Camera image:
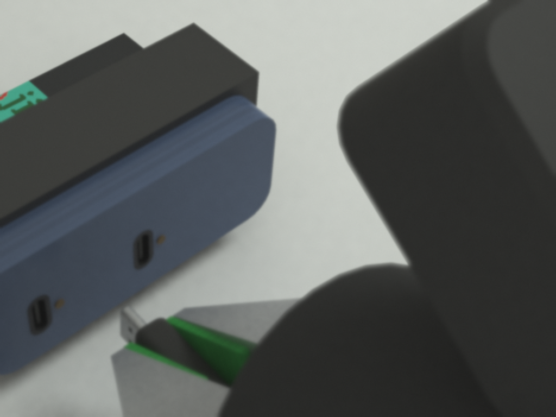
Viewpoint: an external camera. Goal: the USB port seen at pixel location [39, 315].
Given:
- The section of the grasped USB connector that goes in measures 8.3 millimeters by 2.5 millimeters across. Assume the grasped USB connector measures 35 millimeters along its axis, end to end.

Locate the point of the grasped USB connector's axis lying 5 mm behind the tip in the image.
(141,338)
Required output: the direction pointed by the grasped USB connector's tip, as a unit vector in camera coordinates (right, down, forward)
[-0.66, -0.59, 0.47]
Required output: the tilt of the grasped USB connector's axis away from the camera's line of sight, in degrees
60
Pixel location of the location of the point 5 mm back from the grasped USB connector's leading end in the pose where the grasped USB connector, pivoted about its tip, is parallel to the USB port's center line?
(142,338)
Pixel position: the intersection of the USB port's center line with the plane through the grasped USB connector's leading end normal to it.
(78,355)
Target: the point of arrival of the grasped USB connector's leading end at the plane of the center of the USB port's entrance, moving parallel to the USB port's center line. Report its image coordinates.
(86,283)
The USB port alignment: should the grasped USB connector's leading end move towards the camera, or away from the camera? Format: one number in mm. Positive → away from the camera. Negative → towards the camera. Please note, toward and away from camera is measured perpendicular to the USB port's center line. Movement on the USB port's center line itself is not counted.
-3
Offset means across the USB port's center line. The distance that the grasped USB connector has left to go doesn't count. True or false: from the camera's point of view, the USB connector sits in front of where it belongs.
False
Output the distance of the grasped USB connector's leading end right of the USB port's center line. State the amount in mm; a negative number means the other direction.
+10
